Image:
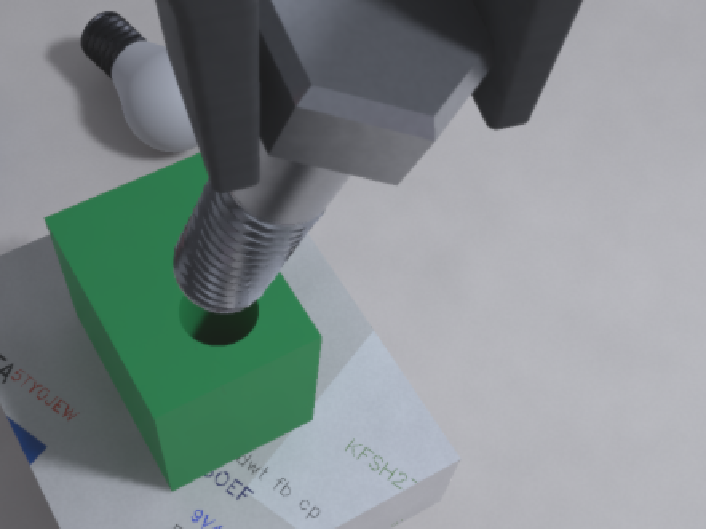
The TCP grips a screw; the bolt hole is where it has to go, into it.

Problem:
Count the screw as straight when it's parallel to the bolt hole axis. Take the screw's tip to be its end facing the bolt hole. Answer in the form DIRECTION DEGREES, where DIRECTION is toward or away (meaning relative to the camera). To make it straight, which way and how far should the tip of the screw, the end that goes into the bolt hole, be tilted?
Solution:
toward 10.0
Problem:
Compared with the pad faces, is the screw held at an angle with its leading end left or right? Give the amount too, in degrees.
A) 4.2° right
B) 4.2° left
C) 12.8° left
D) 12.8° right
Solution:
C
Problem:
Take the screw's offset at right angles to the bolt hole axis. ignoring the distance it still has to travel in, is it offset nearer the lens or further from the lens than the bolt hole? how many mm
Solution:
nearer the lens, 16.6 mm
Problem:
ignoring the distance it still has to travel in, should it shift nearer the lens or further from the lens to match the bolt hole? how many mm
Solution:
further from the lens, 16.6 mm
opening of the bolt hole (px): [218, 310]
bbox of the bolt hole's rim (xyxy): [178, 276, 258, 346]
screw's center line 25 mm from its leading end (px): [262, 199]
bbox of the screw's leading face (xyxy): [174, 227, 262, 311]
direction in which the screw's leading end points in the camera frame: [-0.32, 0.30, 0.90]
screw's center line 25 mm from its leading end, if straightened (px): [212, 172]
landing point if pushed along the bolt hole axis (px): [227, 383]
